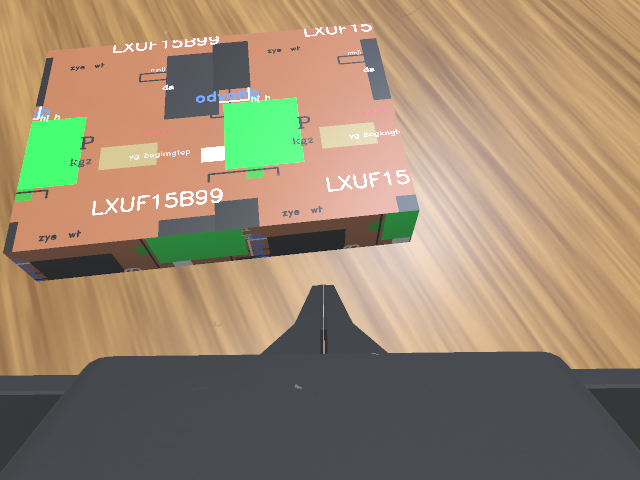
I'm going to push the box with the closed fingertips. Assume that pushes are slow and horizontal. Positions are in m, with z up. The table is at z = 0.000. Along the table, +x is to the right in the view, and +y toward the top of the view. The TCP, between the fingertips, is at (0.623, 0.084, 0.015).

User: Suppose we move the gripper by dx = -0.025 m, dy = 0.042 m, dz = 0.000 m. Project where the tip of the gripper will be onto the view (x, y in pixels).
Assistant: (249, 187)

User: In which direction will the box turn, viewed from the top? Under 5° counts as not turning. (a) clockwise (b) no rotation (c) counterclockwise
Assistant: b
